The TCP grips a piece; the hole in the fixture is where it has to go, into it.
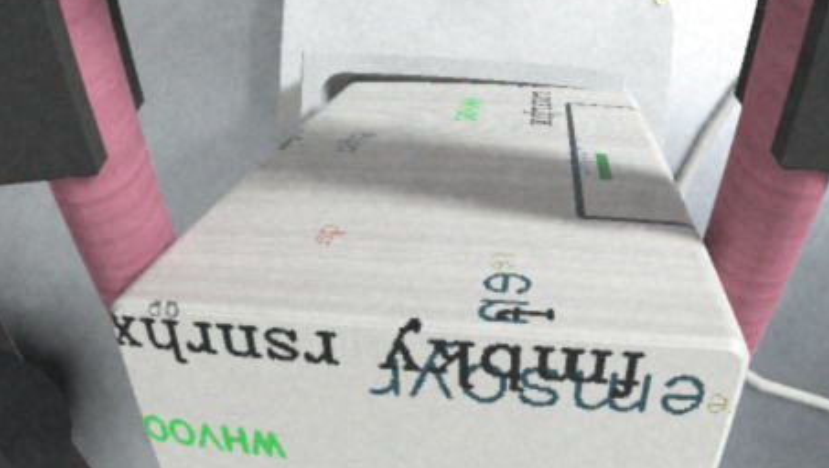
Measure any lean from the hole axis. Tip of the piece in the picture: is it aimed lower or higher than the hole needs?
higher
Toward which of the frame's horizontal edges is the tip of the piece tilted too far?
Toward the top edge
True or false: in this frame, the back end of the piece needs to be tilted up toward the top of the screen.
True
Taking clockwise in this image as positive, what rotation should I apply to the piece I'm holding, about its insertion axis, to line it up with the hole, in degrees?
+3°
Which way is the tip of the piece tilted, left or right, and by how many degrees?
Right, 11 degrees
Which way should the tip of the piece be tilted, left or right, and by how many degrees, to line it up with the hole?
Left, 11 degrees
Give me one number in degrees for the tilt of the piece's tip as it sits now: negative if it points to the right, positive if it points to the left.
-11°
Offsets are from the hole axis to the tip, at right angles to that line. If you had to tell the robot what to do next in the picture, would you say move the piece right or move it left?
I'd say move it left.
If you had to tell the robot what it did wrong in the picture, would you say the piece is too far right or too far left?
I'd say it's too far right.
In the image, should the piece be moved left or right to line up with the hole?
Left
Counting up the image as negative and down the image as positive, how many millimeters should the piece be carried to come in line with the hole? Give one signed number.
+1 mm
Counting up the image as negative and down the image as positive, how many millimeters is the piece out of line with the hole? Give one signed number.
-1 mm
